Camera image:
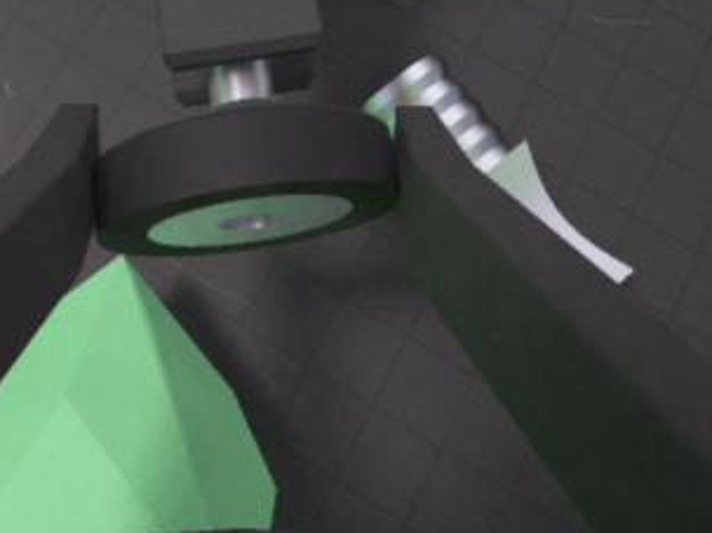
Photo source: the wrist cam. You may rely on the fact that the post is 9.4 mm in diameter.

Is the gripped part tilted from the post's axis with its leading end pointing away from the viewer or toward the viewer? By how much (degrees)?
0.3 deg away
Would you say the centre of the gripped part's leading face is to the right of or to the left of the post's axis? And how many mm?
1.2 mm left
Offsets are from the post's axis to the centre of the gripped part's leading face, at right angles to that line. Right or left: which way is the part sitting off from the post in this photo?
left
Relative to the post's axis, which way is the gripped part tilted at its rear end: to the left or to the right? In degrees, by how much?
0.5 deg left
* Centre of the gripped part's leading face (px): (241, 151)
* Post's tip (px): (243, 108)
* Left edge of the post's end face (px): (211, 112)
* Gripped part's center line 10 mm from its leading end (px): (250, 220)
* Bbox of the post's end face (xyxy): [211, 97, 275, 118]
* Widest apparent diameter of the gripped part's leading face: 301 px
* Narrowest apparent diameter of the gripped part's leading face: 79 px
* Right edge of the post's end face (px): (275, 103)
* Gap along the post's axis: 5.9 mm
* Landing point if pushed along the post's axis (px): (235, 111)
